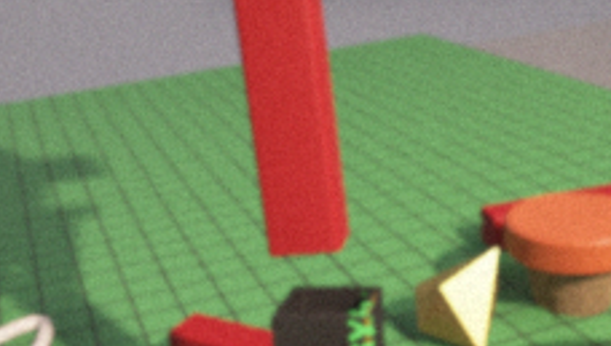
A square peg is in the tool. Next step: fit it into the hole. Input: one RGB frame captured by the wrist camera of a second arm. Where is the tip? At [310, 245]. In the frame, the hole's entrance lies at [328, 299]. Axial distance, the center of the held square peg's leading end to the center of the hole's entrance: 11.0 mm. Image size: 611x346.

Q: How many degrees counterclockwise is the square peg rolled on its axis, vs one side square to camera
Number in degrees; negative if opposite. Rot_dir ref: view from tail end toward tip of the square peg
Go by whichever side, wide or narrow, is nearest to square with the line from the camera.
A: -12
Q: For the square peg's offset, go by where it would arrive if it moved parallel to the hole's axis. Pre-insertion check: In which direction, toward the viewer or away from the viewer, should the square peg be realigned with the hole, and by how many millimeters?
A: Toward the viewer, 3.2 mm
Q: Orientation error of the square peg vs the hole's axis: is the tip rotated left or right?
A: Right
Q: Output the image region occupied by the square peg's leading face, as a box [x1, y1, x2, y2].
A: [270, 234, 348, 257]
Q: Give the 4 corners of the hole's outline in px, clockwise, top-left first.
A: [300, 288], [370, 288], [359, 312], [283, 311]
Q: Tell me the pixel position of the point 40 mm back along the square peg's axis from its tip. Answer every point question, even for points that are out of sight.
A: [285, 52]
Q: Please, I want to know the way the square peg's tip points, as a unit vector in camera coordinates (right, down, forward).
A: [0.13, 0.97, 0.22]
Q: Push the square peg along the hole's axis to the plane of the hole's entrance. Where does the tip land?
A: [313, 296]
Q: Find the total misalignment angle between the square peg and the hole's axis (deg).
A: 4°
